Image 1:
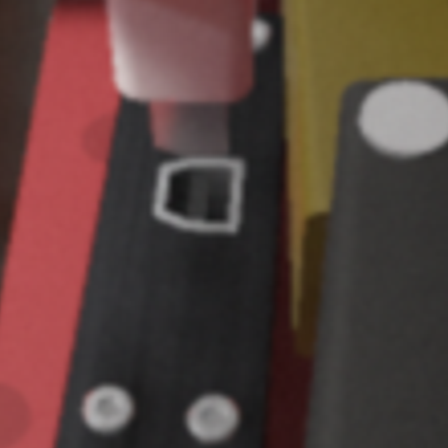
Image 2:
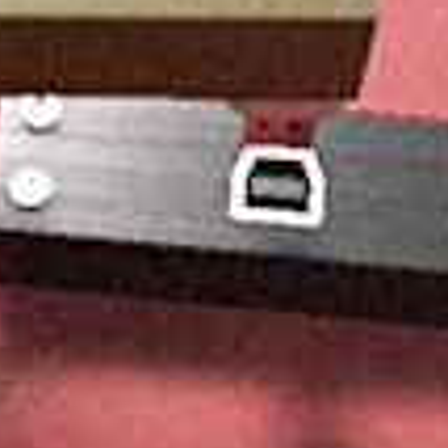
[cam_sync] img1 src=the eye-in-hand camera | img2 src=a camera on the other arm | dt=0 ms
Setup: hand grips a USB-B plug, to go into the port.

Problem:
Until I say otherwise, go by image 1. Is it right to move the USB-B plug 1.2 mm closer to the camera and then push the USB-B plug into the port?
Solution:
No. That move goes the wrong way. Twist the USB-B plug 2 deg clockwise, as seen from its tail end. Move the USB-B plug 1.2 mm farther from the camera. Then push it straight in.
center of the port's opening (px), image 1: (198, 193)
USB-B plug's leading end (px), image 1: (191, 127)
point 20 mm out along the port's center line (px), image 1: (192, 83)
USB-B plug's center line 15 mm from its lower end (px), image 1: (186, 32)
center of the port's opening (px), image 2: (278, 184)
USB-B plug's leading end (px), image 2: (276, 123)
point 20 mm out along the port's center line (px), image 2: (291, 98)
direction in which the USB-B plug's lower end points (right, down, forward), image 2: [-0.02, 0.53, 0.85]
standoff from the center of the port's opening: 14.1 mm
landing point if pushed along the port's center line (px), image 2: (267, 182)
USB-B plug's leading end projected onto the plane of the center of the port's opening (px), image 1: (196, 201)
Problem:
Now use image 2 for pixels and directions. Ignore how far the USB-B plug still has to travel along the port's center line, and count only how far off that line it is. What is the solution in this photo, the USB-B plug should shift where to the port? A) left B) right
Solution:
B
